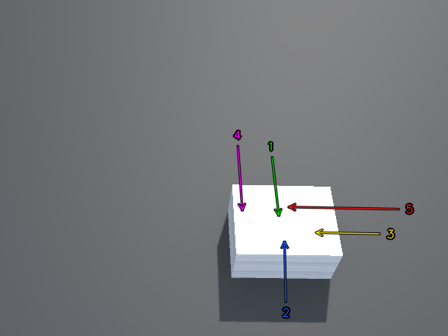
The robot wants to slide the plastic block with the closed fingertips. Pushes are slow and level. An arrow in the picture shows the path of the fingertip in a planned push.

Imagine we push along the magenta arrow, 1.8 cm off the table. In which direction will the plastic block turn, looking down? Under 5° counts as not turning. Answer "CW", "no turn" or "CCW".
CCW
